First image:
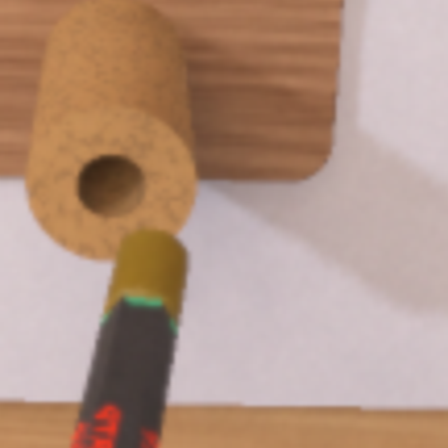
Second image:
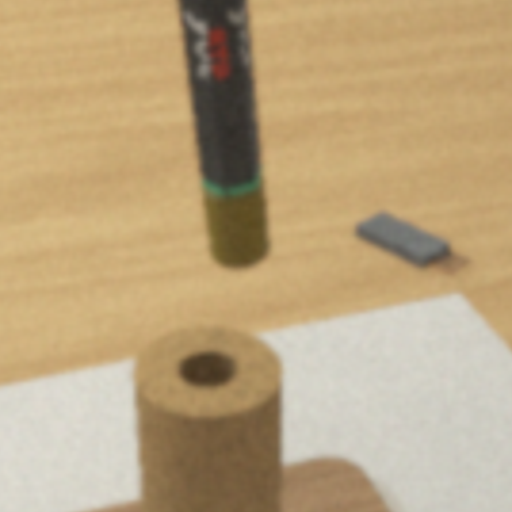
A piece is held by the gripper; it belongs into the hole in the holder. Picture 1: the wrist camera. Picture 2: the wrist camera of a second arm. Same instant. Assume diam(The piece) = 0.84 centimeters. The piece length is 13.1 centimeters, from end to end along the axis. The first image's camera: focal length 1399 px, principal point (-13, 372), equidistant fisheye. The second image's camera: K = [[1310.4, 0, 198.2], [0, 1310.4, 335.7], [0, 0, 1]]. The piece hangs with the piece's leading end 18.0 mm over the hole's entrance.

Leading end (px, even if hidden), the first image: (153, 254)
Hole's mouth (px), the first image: (111, 186)
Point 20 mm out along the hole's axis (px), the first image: (108, 263)
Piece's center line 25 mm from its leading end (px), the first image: (125, 398)
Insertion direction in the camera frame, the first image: [0.09, -0.55, 0.83]
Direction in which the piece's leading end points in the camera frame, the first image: [0.21, -0.64, 0.74]
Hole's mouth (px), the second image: (207, 369)
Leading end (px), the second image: (240, 254)
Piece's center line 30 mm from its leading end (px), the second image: (219, 64)
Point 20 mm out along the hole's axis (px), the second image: (204, 249)
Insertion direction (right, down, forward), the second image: [0.02, 0.82, 0.57]
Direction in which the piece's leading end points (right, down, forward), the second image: [0.10, 0.72, 0.69]
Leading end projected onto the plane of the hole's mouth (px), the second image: (241, 361)
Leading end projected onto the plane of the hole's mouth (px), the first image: (152, 185)
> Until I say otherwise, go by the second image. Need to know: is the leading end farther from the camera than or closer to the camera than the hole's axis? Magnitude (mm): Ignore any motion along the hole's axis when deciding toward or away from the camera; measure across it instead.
Farther, 1.8 mm
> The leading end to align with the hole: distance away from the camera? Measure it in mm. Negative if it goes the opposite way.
-1.8
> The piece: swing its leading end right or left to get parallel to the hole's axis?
Left
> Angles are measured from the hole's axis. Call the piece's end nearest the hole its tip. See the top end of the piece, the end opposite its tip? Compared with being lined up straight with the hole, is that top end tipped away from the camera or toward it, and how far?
Toward the camera, 9 degrees.
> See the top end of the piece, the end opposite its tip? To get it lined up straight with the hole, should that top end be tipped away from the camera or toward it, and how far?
Away from the camera, 9 degrees.
